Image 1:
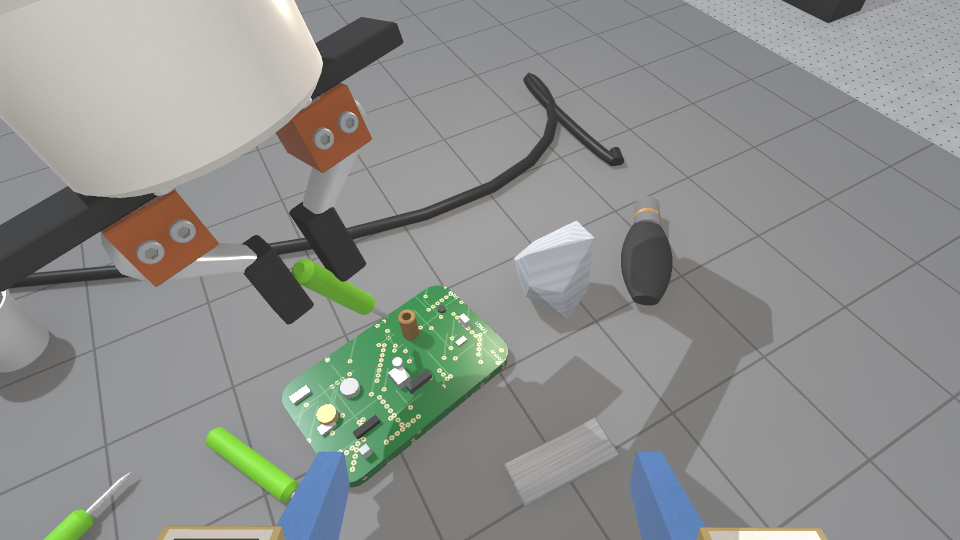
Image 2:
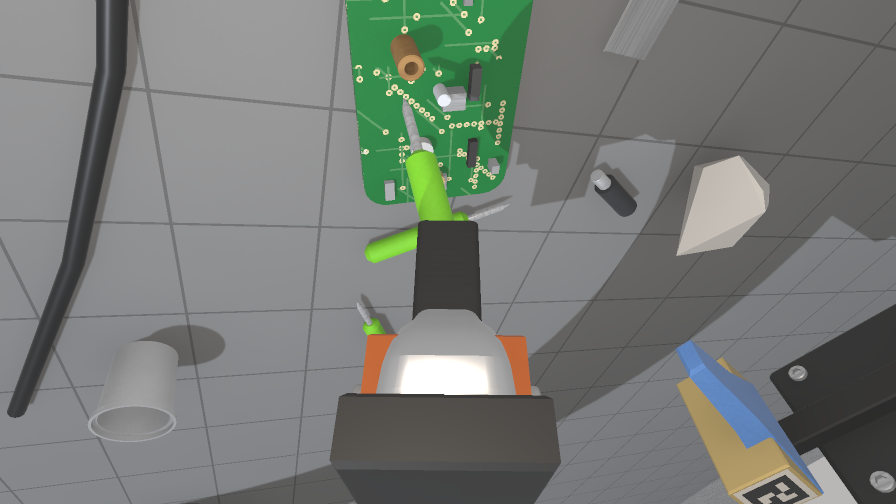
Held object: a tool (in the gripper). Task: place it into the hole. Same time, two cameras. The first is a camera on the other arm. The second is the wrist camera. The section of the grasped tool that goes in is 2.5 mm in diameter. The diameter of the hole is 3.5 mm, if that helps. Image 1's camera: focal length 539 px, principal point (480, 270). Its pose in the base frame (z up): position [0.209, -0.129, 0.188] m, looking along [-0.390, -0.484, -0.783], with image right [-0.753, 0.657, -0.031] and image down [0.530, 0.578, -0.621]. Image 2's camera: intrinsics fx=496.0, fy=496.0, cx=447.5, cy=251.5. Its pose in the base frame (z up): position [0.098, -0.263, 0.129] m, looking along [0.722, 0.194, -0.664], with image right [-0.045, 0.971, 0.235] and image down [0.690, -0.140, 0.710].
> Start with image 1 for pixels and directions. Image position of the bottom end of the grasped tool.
(388, 317)
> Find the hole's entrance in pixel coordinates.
(406, 316)
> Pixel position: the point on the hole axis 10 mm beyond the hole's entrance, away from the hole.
(402, 301)
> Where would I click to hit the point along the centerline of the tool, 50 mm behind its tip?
(315, 277)
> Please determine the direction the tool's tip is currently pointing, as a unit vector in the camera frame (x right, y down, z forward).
[0.30, 0.32, 0.90]
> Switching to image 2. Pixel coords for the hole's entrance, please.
(411, 68)
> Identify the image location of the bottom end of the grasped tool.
(403, 98)
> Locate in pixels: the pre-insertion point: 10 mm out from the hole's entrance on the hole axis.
(419, 88)
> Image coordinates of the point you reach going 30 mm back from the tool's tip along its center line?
(431, 201)
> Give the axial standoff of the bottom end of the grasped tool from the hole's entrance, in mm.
3 mm
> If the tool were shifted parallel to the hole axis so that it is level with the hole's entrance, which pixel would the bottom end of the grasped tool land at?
(401, 92)
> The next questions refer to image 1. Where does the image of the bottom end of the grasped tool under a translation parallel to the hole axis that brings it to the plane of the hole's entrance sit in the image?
(389, 321)
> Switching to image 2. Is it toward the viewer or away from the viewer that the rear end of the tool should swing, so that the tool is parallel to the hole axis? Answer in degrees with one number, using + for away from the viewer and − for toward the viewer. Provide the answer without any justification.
-24
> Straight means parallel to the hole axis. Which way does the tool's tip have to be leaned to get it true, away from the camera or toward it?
Away
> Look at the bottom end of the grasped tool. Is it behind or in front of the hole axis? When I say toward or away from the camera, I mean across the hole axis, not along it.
behind
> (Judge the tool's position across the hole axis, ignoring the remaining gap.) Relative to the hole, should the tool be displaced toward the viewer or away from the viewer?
Toward the viewer
